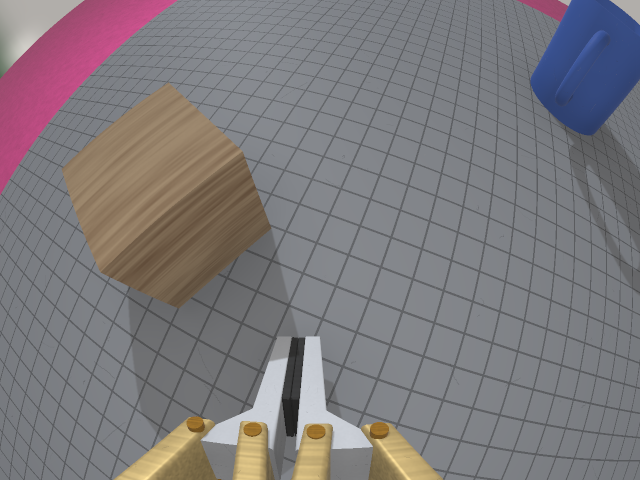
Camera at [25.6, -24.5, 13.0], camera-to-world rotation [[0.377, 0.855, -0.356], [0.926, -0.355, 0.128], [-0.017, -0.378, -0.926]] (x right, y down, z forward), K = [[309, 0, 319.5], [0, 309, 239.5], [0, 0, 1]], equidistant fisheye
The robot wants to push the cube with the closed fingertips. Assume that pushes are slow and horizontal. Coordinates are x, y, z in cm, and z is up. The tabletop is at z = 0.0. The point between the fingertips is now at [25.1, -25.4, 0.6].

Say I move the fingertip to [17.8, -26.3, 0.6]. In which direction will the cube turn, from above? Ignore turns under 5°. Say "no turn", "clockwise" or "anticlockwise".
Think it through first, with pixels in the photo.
The push goes from [299, 356] to [227, 209].
In the photo, it goes mostly up.
The center of mass is at [167, 199]. Projected to the push's height, it's at [187, 221].
The push's line passes right of the center of mass.
Pushing up, right of the center of mass, turns it counterclockwise.
Answer: anticlockwise
